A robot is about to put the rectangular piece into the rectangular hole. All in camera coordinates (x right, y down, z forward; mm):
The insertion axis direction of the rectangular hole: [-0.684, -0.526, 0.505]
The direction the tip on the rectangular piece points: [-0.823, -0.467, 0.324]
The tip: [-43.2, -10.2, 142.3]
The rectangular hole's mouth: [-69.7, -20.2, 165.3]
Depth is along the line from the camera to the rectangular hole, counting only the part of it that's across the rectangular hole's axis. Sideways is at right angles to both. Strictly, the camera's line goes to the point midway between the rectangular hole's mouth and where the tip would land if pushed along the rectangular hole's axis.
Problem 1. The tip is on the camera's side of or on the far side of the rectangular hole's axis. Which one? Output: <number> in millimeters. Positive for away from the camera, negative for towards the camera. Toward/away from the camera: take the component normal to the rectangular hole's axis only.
-8

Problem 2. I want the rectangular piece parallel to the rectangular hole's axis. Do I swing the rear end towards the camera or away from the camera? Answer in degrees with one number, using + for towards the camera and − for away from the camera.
9.5

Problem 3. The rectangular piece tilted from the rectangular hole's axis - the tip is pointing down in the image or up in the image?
Down

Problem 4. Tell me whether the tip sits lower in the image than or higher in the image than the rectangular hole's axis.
Higher
